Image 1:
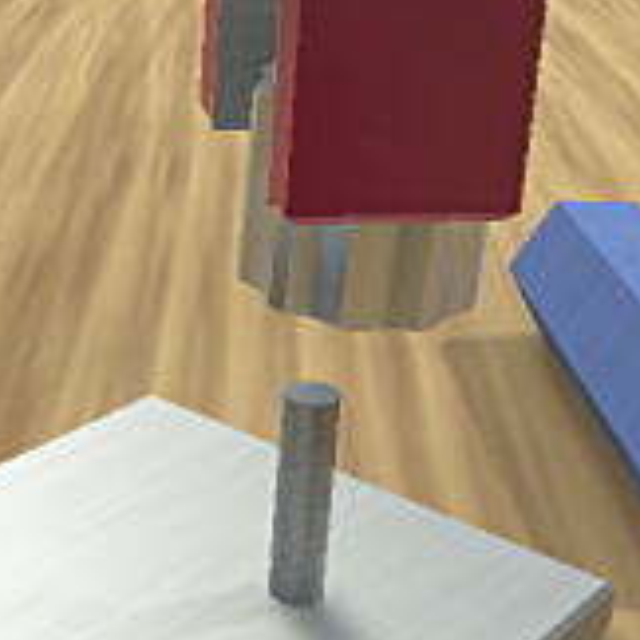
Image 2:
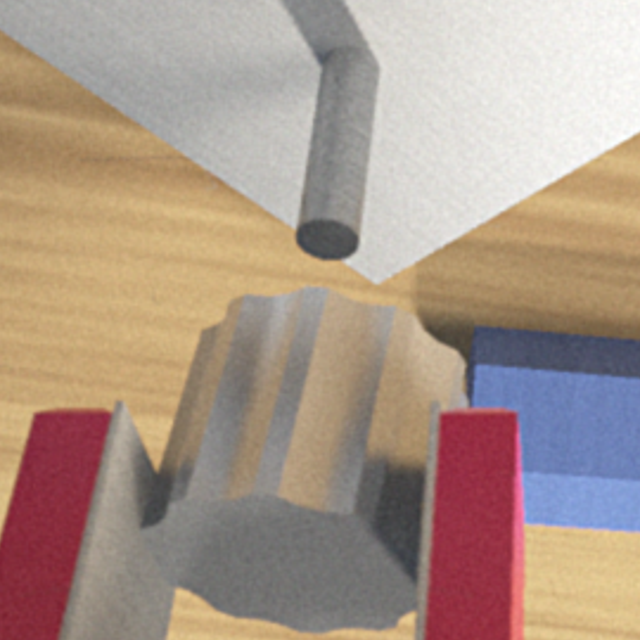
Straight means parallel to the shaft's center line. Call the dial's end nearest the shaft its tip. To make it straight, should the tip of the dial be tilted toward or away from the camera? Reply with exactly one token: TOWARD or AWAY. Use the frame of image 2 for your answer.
AWAY
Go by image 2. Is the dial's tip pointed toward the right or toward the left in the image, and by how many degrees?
Toward the right, 5.0°
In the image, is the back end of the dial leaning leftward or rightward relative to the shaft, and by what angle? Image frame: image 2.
Leftward, 5.0°
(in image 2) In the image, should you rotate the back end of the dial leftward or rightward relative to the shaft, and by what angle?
Rightward, 5.0°
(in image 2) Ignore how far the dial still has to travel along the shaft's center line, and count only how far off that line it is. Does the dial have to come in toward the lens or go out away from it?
in
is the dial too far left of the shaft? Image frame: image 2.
no
